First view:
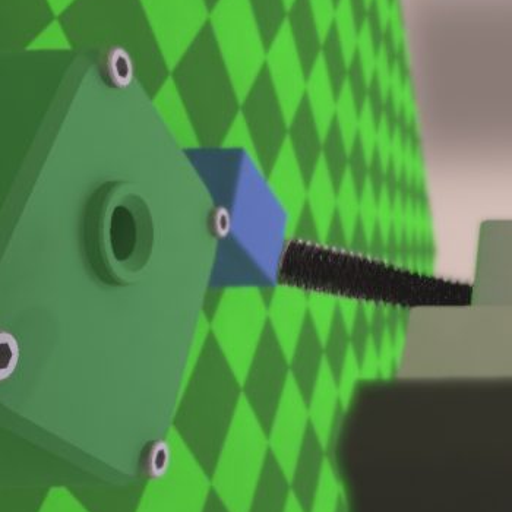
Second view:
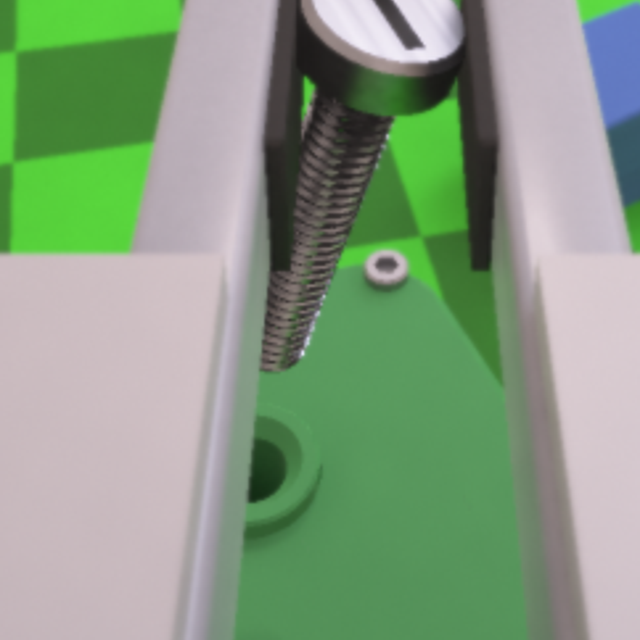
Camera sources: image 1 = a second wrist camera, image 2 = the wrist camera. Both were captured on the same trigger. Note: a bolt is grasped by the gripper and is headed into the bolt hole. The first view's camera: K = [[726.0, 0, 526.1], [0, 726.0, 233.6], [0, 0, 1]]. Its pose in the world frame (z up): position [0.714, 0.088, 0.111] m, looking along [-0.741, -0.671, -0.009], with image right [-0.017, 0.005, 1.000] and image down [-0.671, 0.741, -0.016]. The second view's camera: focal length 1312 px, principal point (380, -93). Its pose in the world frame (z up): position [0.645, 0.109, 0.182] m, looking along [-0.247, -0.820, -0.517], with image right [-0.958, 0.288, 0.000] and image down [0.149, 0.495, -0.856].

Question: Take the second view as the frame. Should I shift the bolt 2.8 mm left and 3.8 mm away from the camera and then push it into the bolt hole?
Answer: Not yet. Tilt the bolt's back end 16 deg left and 4 deg away from the camera, pivoting on its tip. Then make that move, and push it straight in.
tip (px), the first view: (283, 260)
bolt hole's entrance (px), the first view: (132, 233)
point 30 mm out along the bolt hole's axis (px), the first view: (326, 230)
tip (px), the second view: (267, 342)
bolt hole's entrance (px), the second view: (249, 460)
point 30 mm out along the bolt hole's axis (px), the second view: (234, 275)
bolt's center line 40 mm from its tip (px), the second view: (373, 53)
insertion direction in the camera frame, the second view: [0.00, 0.86, 0.52]
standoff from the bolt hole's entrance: 23.7 mm
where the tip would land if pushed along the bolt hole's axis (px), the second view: (276, 485)
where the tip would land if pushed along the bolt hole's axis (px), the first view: (129, 262)
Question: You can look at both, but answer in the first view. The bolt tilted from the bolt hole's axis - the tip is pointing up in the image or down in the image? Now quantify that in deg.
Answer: up, 14 deg
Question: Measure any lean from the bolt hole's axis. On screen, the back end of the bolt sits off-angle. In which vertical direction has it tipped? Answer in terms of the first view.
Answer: Down
